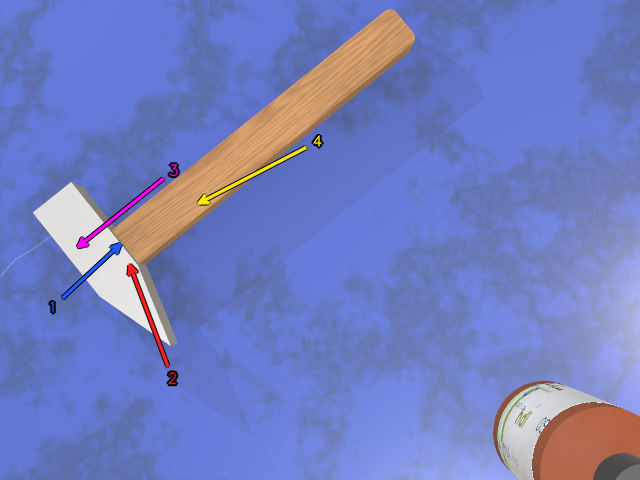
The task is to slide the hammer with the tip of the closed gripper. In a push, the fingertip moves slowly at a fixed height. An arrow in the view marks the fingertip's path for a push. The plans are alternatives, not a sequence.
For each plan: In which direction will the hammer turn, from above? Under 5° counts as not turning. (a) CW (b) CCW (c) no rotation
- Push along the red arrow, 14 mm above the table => b
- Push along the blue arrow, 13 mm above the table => c
